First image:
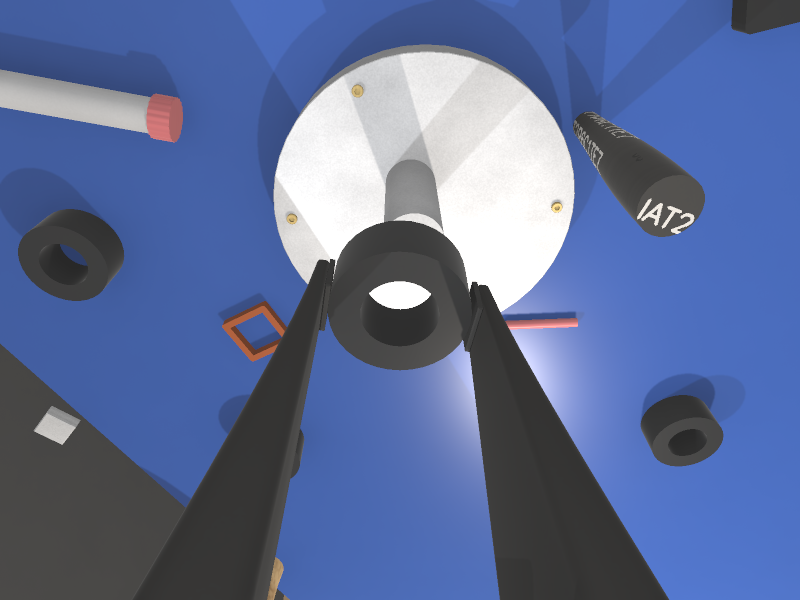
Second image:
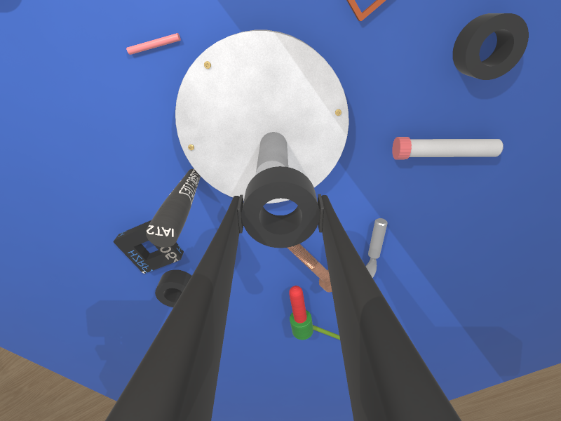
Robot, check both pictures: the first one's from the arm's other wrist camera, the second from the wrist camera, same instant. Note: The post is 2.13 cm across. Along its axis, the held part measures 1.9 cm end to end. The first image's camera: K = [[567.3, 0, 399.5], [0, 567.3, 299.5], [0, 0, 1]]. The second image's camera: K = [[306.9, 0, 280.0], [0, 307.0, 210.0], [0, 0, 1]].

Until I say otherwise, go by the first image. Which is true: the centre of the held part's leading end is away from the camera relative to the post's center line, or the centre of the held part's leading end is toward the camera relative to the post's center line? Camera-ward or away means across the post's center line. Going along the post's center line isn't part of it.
Toward
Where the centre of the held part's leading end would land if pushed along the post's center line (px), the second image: [280, 176]
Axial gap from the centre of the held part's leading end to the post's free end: 27.9 mm
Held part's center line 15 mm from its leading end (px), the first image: [399, 307]
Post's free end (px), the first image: [413, 241]
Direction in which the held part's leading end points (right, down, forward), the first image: [0.01, -0.55, 0.83]

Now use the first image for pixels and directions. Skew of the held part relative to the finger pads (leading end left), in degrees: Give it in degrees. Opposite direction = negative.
0
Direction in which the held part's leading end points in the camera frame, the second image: [-0.01, -0.52, 0.85]
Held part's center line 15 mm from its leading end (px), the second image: [280, 213]
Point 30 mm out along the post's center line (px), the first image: [416, 286]
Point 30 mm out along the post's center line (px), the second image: [271, 200]
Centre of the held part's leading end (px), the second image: [280, 199]
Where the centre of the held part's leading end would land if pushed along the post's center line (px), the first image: [399, 238]
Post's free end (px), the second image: [272, 176]
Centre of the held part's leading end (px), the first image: [400, 279]

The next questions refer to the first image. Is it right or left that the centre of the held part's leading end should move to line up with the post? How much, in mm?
Right, 4.8 mm

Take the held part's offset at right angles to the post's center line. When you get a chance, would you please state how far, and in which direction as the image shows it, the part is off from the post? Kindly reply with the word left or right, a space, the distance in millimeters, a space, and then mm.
left 4.8 mm
